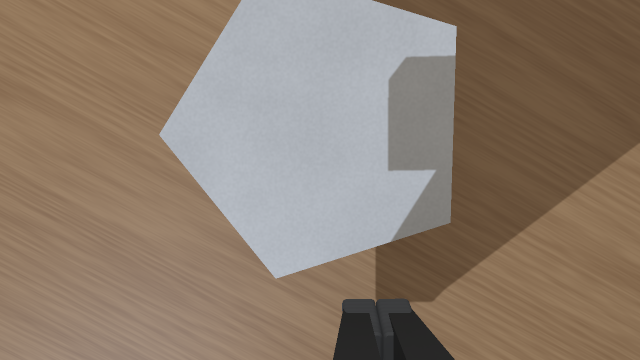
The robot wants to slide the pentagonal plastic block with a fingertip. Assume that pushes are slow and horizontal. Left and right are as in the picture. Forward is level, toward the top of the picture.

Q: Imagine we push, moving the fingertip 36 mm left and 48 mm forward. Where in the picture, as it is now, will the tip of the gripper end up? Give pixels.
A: [238, 159]

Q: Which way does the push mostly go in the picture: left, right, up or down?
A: up

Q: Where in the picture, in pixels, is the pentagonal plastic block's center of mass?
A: [321, 128]

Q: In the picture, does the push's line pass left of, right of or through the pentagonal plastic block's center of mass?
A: Left of it

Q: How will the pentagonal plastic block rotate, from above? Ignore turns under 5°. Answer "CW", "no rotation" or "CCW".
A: CW

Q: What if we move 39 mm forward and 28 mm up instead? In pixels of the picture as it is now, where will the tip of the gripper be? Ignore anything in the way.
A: [394, 223]

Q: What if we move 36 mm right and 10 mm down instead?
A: [495, 317]
